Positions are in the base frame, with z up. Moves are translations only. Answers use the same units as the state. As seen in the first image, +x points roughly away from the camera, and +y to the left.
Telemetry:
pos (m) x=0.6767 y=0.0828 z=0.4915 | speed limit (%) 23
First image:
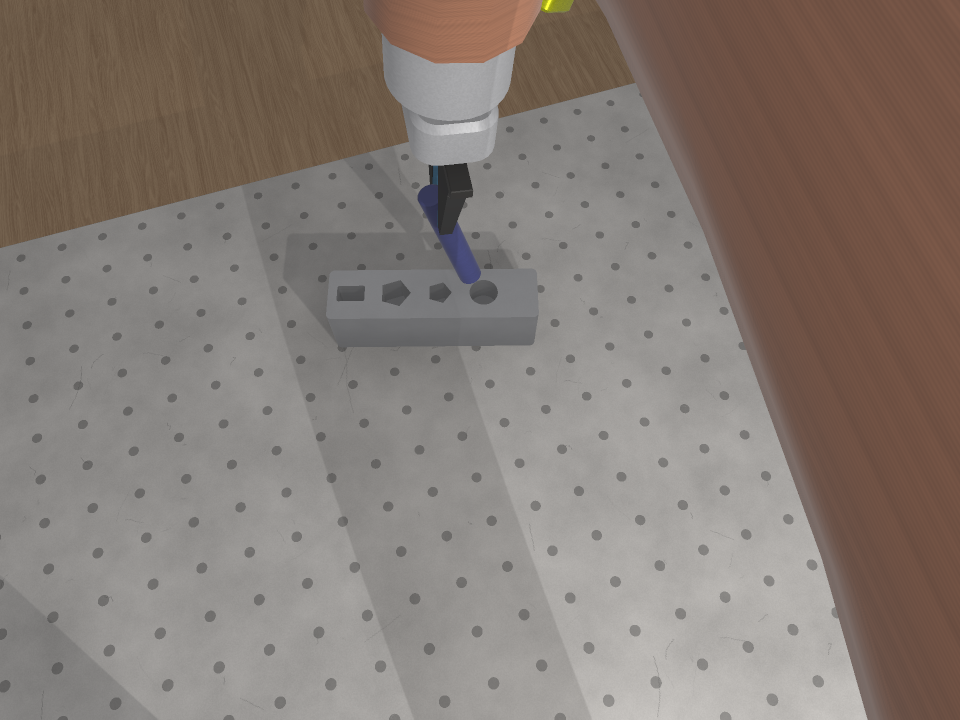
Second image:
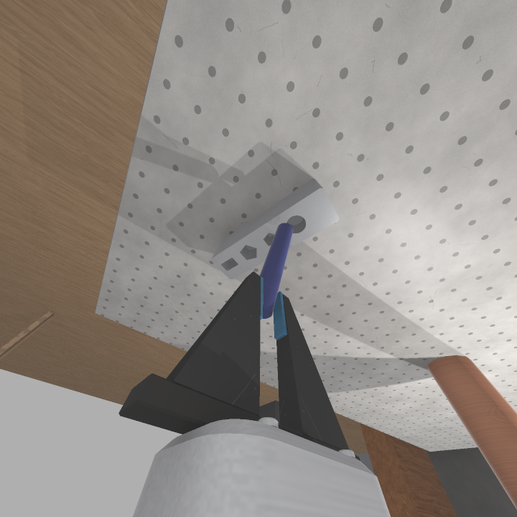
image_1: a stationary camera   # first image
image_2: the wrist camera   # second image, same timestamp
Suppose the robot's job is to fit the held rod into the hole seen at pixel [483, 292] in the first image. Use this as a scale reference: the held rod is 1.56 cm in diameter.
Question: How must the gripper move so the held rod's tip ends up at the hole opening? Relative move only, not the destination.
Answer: x=-0.0078 y=-0.0084 z=-0.0119

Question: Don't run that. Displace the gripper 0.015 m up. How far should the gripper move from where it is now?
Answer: x=0.0000 y=0.0000 z=0.0150
